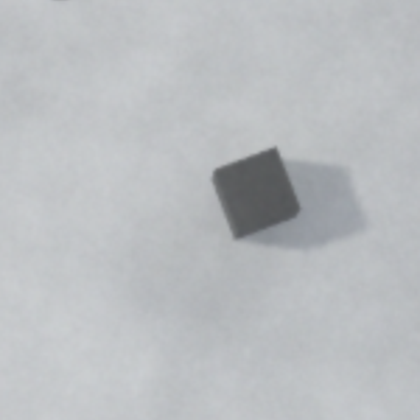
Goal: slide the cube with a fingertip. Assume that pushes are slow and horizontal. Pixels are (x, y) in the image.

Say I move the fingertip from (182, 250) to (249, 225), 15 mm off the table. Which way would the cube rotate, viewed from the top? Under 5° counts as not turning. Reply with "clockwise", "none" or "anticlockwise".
anticlockwise
